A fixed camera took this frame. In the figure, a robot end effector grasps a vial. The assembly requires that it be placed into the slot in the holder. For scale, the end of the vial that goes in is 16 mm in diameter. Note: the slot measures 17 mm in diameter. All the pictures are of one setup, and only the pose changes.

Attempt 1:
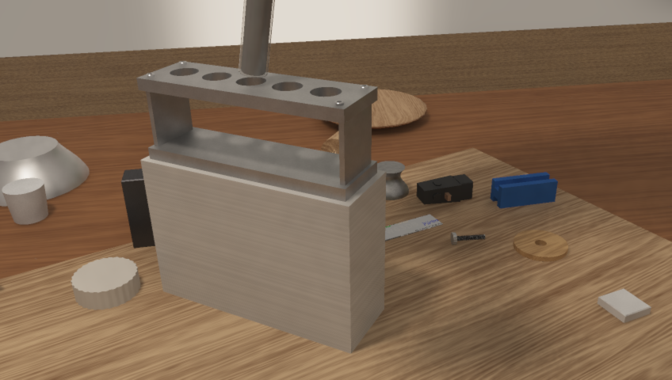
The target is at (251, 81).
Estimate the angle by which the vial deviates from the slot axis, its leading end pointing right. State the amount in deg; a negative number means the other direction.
-9
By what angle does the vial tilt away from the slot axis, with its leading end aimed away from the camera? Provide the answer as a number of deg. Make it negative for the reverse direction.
2
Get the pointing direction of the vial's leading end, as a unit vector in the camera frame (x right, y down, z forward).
[-0.14, 0.88, 0.45]

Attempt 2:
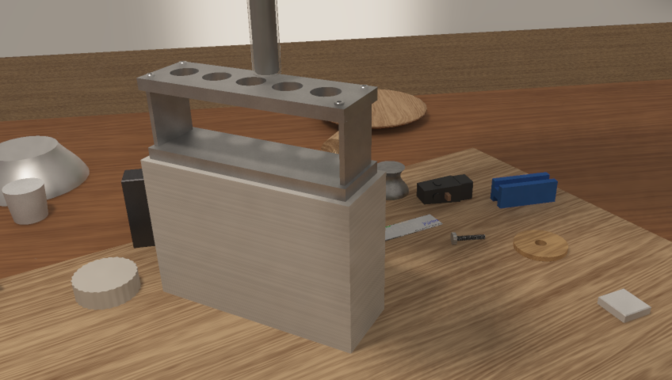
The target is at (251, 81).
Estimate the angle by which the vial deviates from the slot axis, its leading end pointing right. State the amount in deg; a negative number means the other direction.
0
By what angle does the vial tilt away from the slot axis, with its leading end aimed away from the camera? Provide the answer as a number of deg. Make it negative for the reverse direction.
0
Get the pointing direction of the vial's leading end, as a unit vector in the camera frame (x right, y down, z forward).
[0.02, 0.90, 0.44]

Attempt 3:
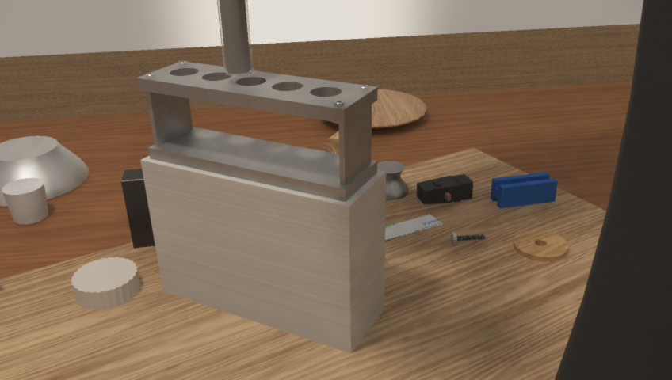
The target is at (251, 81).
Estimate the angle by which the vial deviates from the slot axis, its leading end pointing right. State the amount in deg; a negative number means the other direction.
0
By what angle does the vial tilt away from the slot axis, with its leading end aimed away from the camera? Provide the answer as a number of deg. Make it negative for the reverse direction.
0
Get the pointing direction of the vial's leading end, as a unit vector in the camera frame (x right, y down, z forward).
[0.02, 0.90, 0.44]

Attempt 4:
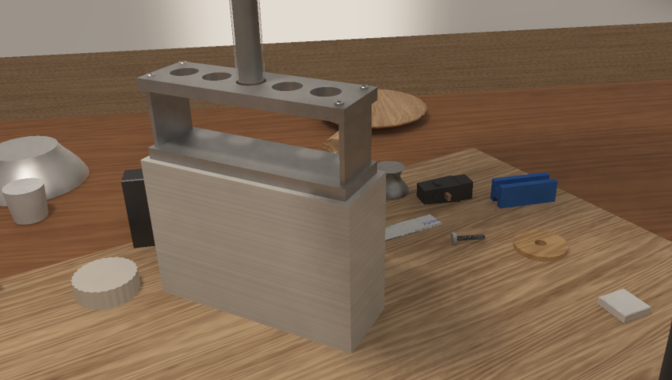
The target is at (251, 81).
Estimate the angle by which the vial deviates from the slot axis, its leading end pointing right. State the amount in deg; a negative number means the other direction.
0
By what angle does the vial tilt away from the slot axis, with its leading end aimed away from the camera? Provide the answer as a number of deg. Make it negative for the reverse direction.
0
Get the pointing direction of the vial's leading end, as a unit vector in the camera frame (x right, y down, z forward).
[0.02, 0.90, 0.44]

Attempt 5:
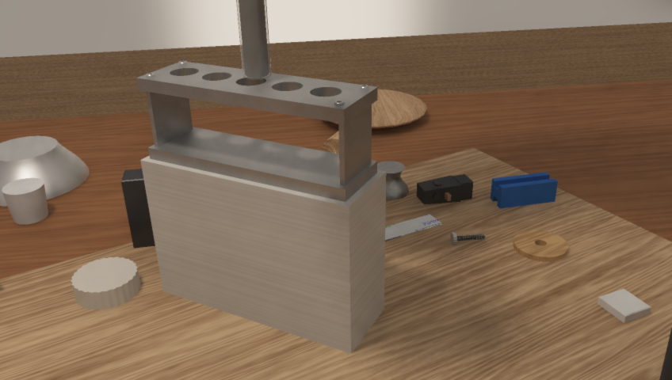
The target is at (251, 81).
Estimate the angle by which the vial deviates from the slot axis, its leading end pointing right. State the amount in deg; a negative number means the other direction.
0
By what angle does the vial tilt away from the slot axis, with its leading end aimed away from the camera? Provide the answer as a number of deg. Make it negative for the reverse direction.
0
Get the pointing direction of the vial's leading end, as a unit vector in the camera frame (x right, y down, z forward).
[0.02, 0.90, 0.44]

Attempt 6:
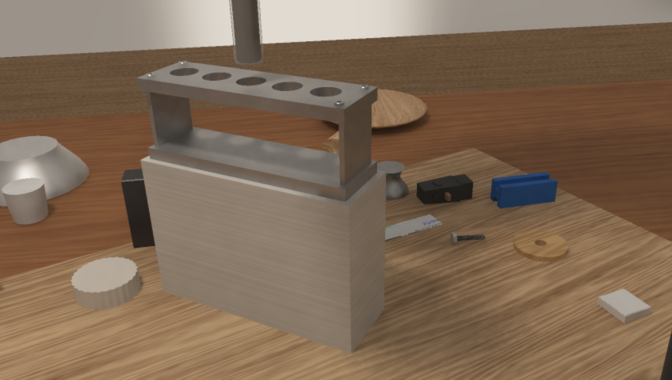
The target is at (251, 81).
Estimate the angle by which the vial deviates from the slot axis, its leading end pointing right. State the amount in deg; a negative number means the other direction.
0
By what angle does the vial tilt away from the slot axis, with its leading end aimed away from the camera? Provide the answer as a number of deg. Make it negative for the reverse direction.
0
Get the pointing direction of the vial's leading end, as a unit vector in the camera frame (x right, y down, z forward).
[0.02, 0.90, 0.44]

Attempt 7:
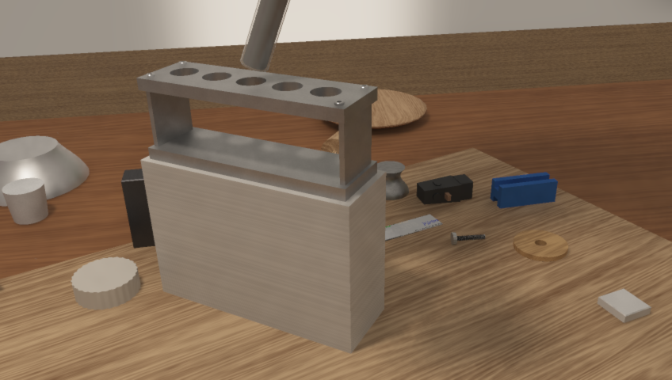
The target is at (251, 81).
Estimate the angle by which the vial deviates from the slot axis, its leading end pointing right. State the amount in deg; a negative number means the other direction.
-21
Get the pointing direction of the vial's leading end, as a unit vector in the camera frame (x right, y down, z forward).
[-0.34, 0.84, 0.41]

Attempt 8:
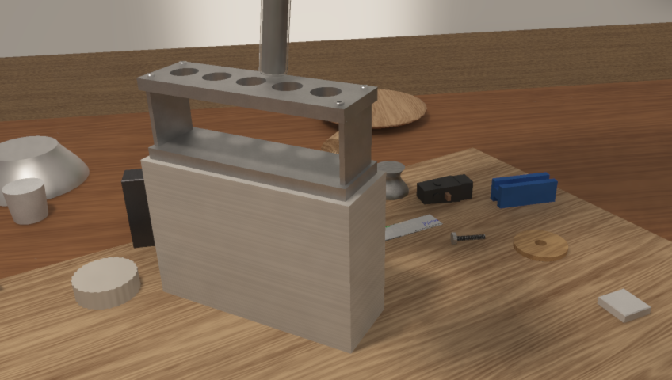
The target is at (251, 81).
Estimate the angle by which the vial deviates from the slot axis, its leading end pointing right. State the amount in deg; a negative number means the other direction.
-6
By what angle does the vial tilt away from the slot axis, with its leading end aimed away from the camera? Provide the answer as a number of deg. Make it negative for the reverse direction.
0
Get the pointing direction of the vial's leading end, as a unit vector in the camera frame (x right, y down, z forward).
[-0.08, 0.90, 0.42]
